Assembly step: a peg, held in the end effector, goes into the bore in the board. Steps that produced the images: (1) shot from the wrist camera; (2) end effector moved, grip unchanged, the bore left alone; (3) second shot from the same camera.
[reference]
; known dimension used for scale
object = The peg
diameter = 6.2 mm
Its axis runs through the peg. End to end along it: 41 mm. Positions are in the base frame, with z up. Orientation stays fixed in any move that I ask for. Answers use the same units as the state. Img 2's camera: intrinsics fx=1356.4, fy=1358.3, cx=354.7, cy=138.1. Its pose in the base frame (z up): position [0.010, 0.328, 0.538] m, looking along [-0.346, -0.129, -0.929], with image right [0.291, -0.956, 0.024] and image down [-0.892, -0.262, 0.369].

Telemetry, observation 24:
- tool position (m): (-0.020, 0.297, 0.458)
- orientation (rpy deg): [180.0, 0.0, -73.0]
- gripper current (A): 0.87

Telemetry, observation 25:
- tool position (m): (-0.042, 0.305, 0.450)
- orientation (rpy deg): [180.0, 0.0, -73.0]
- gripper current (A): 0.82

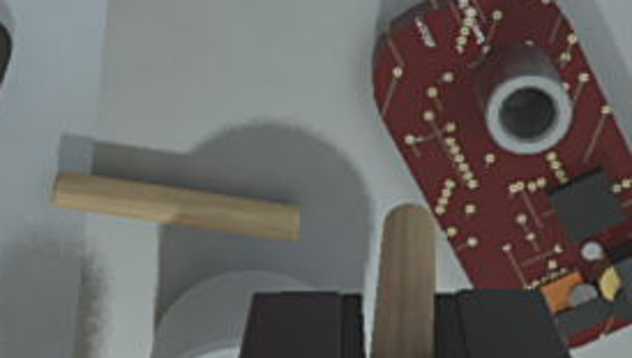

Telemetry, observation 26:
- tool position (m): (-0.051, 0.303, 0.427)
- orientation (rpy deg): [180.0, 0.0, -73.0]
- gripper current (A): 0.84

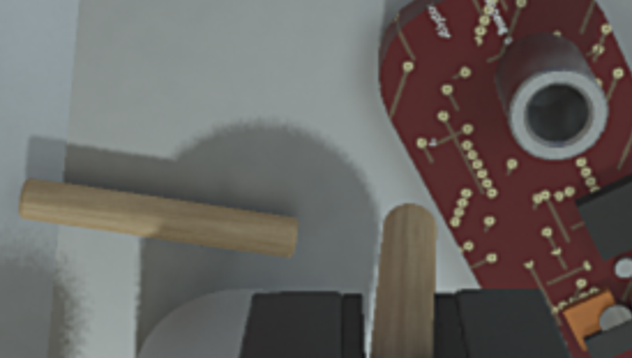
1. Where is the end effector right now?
(-0.051, 0.303, 0.427)
